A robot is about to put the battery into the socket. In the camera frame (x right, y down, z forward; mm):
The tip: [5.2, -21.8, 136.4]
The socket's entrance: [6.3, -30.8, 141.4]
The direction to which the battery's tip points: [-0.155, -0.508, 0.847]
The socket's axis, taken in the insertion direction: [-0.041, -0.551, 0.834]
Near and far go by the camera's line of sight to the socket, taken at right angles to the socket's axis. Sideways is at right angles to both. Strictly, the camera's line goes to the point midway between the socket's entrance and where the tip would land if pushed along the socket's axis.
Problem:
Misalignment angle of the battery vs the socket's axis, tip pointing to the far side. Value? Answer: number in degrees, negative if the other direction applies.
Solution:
1.1
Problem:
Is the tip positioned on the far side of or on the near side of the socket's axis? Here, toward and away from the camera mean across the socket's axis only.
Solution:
far side
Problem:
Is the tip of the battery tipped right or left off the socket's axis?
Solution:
left
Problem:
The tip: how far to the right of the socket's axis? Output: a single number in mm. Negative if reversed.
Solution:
-2.4
